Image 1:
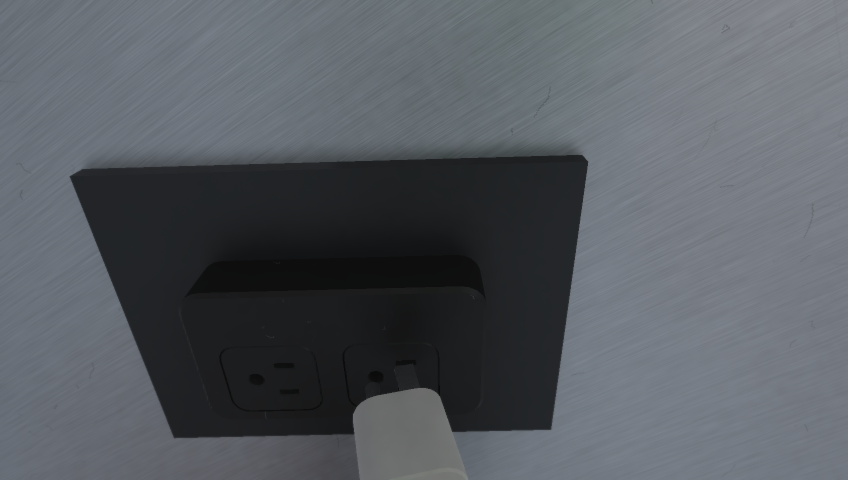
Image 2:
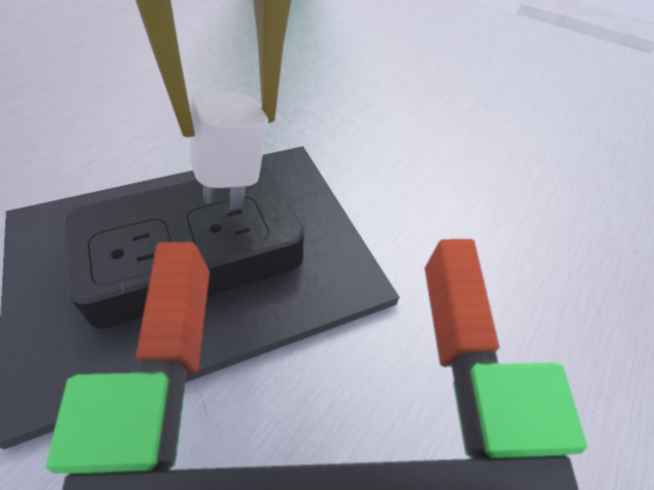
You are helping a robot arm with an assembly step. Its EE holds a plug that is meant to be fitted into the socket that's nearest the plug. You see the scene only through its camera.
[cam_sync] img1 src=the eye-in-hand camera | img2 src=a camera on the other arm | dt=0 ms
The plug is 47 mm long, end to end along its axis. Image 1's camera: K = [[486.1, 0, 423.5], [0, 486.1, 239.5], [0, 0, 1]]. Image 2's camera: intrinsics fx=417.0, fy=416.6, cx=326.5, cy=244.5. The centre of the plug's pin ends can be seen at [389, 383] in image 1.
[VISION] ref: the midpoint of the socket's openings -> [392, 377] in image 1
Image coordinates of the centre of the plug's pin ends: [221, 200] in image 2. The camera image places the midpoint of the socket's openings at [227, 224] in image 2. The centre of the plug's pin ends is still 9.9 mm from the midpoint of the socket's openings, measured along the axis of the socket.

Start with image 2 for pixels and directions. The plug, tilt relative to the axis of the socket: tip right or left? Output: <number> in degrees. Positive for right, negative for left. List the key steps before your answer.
Tip at [221, 200]
30 mm back along its center line: [226, 144]
If it were straight, that would be at [211, 147]
The difference has a component of 15.6 px right
At about 2.47 px/mm, that's 15.6 / 2.47 = 6.3 mm
Its back end leans asin(6.3 / 30) = 12° that way, so its tip points left
Answer: -12

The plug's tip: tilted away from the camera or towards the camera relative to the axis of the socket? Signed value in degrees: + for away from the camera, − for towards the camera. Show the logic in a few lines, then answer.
If it were straight, the plug would be seen about 47° from end-on
It's seen about 51° from end-on
Its back end leans 51 - 47 = 4° away from the camera, so its tip points towards the camera
Answer: -4

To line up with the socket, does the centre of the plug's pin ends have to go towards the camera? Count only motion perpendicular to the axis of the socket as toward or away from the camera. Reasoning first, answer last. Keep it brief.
Image 2: tip at [221, 200], socket at [227, 224]
Image 1: tip at [389, 383], socket at [392, 377]
Let g be the gap along the axis, d the offset away from image 2's camera, and s the offset to the right in image 2
s ≈ -0.9 mm
In image 2 it looks 11.6 mm out along the axis: 0.69 g + 0.73 d = 11.6
In image 1 it looks 2.1 mm out along the axis: 0.7 g - 0.72 d + 0.01 s = 2.1
Solving: g = 9.8 mm, d = 6.6 mm
Answer: yes

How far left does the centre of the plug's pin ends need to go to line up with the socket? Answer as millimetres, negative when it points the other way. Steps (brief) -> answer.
Tip at [221, 200], socket at [227, 224]
Gap along the axis ≈ 9.9 mm
Pushed straight in, it lands at [223, 214]
Its miss has a component of 2.0 px left
Scale that way ≈ 2.14 px/mm
Offset = 2.0 / 2.14 = 0.9 mm
Answer: -0.9
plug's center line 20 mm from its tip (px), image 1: [399, 429]
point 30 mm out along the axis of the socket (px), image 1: [387, 448]
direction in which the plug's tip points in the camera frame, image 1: [-0.22, -0.44, 0.87]
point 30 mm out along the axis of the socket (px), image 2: [218, 175]
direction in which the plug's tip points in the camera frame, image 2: [-0.24, 0.70, 0.67]
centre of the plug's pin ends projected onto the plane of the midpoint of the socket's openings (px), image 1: [391, 362]

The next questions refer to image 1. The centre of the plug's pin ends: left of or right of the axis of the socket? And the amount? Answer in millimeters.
0.8 mm left
